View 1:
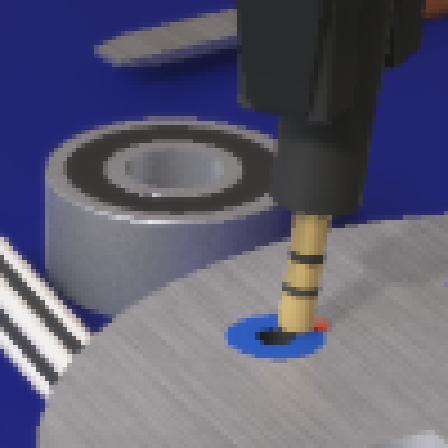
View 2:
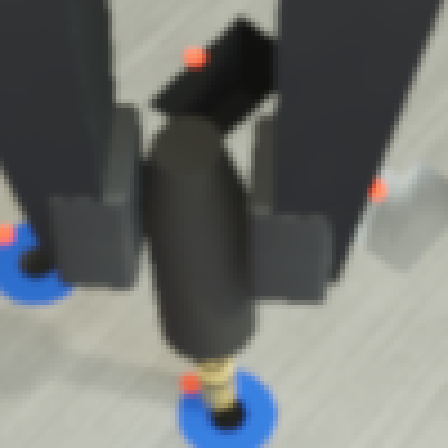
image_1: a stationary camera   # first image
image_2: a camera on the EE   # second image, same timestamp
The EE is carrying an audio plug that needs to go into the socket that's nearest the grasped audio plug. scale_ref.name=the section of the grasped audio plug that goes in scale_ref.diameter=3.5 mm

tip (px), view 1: [294, 329]
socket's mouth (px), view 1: [276, 337]
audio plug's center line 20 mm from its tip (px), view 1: [324, 139]
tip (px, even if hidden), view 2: [218, 395]
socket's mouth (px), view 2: [227, 413]
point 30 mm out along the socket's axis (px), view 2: [233, 268]
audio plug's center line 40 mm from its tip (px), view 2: [187, 150]
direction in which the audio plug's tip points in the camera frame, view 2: [0.02, 0.58, 0.81]
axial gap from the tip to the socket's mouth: 0.7 mm
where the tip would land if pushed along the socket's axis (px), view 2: [218, 398]
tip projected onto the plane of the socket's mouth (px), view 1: [294, 336]

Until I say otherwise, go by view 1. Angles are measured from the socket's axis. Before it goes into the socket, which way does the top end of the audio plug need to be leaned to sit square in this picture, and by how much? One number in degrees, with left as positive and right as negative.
6°

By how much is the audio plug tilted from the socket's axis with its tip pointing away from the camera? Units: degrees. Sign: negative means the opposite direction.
-2

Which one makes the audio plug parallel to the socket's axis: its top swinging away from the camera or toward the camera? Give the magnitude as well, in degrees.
toward, 2°

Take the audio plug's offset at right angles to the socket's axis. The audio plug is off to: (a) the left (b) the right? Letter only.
b

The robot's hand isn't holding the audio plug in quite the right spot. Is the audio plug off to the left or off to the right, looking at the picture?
It's off to the right.

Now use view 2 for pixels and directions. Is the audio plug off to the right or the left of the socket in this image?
The left

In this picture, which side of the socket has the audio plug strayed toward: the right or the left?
It has strayed toward the left.
